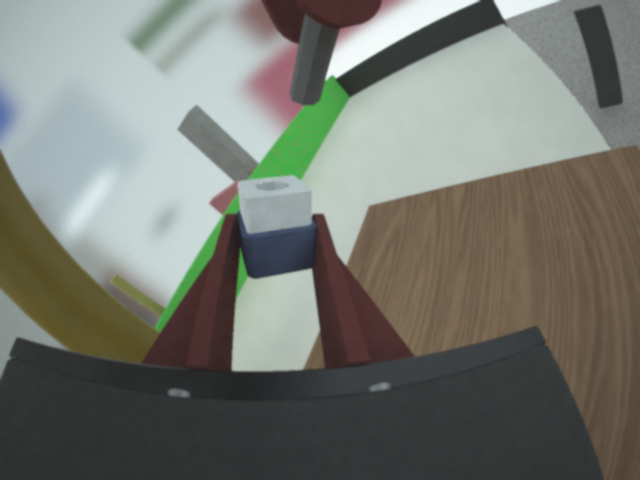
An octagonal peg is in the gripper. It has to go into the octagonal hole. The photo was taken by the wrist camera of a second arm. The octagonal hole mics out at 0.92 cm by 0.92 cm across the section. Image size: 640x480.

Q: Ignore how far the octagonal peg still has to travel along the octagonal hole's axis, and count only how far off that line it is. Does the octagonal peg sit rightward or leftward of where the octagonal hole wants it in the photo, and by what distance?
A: Rightward, 9.5 mm
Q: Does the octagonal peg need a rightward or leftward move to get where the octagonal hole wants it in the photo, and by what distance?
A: Leftward, 9.5 mm
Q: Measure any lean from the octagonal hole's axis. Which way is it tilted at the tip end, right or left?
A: left
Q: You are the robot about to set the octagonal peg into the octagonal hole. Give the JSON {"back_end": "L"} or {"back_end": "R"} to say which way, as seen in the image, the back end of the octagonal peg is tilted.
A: {"back_end": "R"}
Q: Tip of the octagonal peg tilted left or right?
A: Left
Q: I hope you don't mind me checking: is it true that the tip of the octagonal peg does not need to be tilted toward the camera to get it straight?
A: No
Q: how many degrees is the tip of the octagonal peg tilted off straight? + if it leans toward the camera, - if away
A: -34°
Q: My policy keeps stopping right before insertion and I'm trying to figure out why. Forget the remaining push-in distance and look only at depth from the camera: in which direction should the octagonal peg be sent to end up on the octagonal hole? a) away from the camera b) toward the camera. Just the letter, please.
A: b
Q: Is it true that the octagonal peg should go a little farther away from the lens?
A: No
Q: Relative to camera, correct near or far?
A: Near
